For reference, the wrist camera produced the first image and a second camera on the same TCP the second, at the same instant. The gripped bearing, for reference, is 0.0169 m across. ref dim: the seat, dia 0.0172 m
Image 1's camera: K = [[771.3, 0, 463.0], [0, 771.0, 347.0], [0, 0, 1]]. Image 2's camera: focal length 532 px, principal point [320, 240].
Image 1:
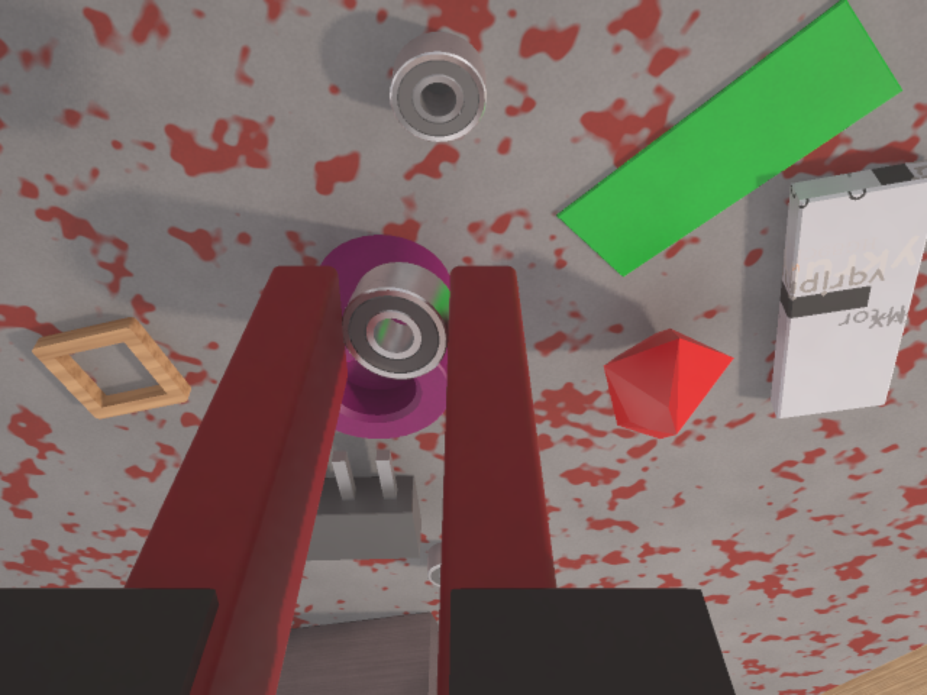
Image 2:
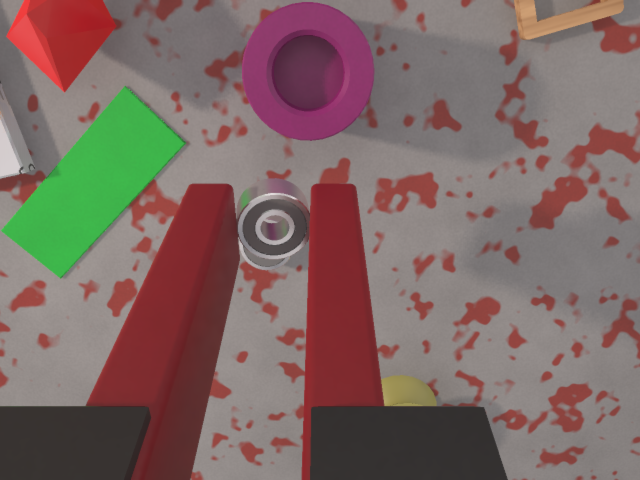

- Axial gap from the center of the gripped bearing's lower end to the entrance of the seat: 9.1 mm
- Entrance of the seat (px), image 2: [308, 74]
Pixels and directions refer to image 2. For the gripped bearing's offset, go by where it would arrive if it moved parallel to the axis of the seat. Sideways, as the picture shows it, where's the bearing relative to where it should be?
Too far left
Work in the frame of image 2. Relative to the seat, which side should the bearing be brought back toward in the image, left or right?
Right
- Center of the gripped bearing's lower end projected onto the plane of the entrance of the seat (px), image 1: [407, 273]
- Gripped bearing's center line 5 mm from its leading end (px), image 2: [274, 221]
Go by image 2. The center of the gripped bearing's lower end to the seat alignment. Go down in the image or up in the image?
Up
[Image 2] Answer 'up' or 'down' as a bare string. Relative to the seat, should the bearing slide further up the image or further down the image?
up
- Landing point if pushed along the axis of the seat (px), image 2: [275, 201]
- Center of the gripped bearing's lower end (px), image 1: [404, 308]
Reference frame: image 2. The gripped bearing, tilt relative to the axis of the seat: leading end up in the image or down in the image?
Up
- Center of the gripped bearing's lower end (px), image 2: [272, 211]
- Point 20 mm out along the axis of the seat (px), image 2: [305, 78]
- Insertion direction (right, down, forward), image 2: [0.00, -0.33, 0.94]
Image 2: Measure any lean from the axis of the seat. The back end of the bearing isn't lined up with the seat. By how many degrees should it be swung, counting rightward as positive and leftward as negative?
-8°
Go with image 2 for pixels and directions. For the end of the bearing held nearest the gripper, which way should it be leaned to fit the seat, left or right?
left
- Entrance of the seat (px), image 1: [373, 391]
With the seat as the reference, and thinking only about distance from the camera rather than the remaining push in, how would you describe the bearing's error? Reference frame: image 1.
Closer to the camera than the target
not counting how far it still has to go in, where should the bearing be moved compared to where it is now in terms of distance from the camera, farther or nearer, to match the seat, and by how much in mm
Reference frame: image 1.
farther, 31.4 mm
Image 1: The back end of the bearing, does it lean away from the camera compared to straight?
No
